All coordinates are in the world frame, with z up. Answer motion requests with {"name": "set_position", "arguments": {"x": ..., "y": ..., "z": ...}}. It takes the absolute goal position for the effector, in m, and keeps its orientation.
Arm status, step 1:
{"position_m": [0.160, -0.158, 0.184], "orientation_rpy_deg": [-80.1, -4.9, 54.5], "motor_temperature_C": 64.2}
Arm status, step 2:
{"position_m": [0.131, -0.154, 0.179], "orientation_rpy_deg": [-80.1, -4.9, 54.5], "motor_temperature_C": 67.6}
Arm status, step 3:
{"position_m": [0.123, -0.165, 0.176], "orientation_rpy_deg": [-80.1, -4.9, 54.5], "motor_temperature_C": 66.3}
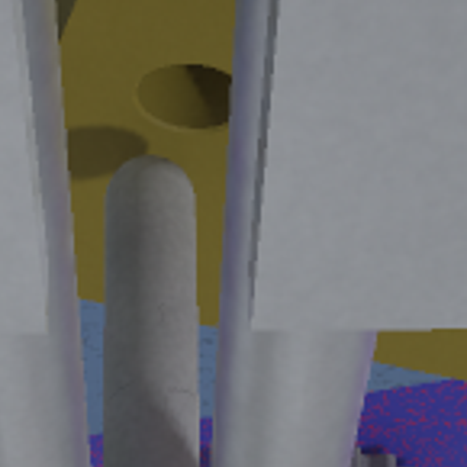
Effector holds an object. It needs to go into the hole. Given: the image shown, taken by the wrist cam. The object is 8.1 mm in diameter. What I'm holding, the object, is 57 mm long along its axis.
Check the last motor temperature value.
66.3 C
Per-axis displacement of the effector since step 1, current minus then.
[-0.037, -0.007, -0.008]
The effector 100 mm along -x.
{"name": "set_position", "arguments": {"x": 0.023, "y": -0.165, "z": 0.176}}
